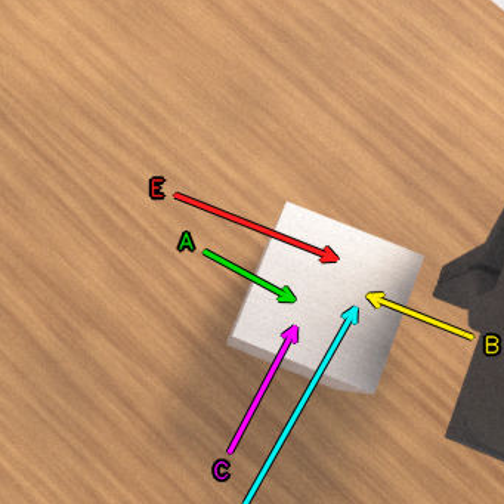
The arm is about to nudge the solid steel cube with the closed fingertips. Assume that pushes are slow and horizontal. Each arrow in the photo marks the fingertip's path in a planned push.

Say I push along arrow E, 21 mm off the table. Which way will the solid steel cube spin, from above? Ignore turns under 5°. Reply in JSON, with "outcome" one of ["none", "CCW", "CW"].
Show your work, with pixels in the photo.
The push goes from (176, 195) to (335, 258).
In the photo, it goes mostly right.
The center of mass is at (313, 305).
The push's line passes above the center of mass.
Pushing right, above the center of mass, turns it clockwise.
Answer: {"outcome": "CW"}
